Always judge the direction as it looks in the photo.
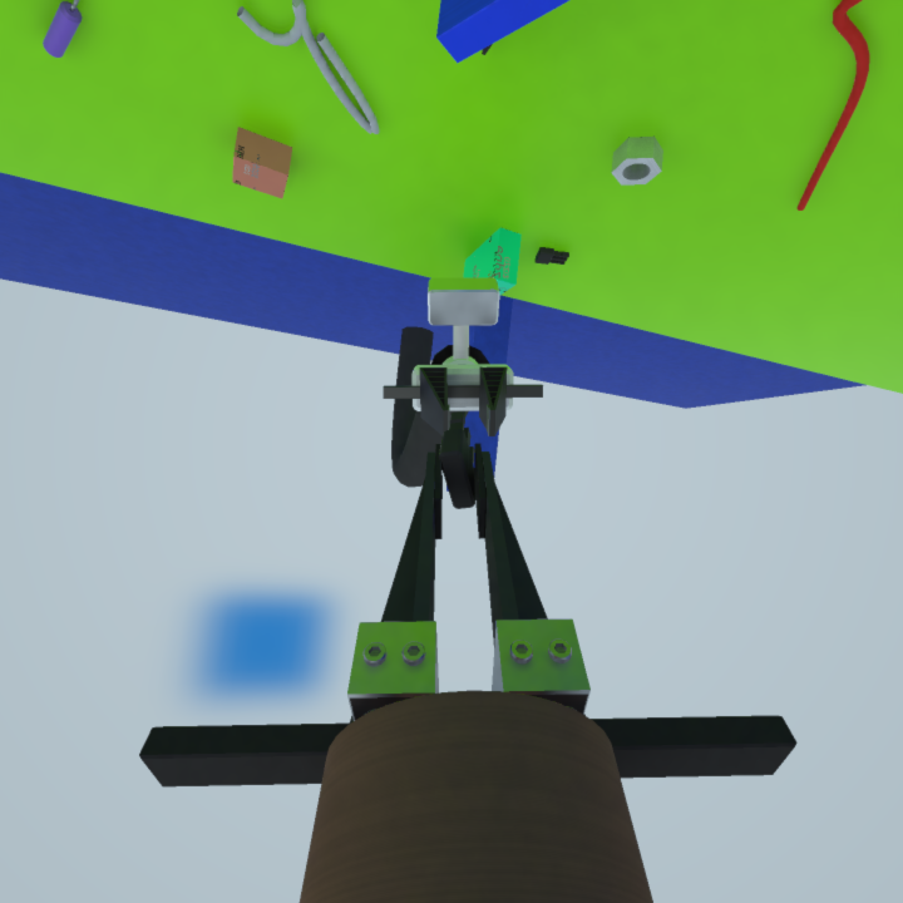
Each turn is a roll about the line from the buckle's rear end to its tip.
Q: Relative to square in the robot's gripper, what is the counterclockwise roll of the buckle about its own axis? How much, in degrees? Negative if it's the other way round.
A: 13

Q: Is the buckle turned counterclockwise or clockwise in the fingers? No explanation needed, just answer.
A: Counterclockwise

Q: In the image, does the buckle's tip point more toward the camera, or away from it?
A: Away
